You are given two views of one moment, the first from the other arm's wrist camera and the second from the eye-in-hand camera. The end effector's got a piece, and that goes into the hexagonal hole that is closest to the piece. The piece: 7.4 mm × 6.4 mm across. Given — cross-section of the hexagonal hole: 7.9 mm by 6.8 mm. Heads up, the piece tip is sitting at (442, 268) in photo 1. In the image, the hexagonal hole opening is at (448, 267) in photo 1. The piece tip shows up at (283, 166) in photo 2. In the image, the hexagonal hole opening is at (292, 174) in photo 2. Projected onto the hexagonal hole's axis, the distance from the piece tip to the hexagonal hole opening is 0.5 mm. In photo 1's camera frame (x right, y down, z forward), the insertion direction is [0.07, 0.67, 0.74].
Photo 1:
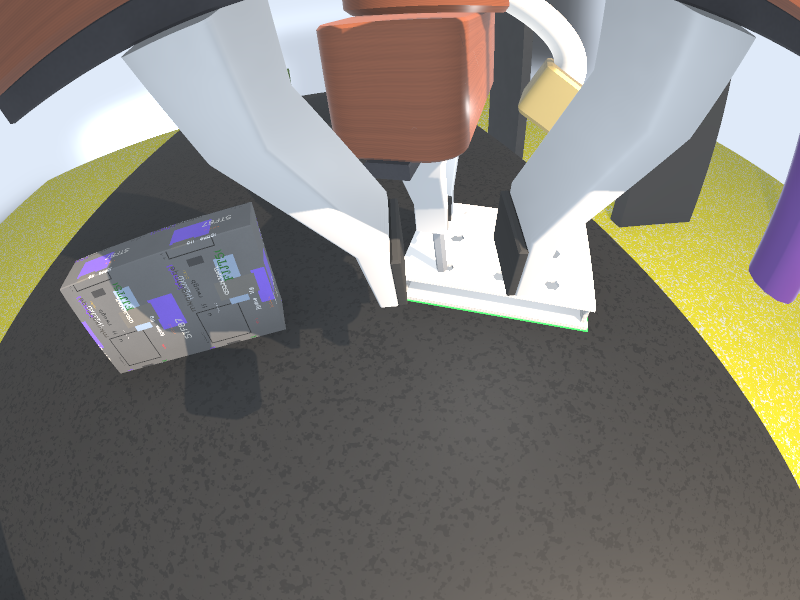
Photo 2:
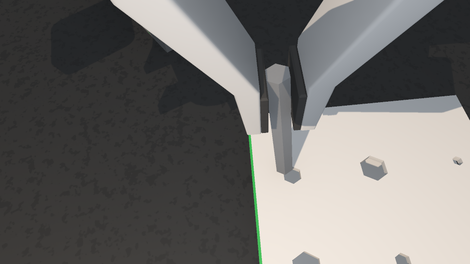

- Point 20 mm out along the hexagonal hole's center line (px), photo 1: (448, 243)
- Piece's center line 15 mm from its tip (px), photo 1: (440, 252)
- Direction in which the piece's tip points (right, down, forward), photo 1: [0.15, 0.62, 0.77]
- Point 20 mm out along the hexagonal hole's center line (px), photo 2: (296, 154)
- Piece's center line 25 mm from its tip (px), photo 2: (281, 134)
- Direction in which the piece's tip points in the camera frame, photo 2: [0.17, 0.54, 0.83]
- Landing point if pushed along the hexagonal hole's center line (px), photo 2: (283, 167)
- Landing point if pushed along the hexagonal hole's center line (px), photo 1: (441, 269)
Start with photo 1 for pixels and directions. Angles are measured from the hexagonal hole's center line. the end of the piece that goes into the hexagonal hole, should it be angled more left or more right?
left
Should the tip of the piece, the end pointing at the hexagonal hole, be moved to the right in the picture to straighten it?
No
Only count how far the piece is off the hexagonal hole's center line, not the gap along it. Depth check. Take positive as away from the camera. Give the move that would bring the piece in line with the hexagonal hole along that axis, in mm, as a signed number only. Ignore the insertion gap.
+2.1
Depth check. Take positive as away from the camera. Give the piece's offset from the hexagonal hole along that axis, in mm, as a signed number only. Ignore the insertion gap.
-2.1
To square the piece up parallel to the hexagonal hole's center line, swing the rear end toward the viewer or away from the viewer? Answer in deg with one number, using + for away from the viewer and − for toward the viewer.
3.6
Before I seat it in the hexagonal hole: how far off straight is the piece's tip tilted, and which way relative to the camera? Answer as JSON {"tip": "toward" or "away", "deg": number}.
{"tip": "away", "deg": 3.6}
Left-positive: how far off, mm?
4.1 mm
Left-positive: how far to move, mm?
-4.1 mm
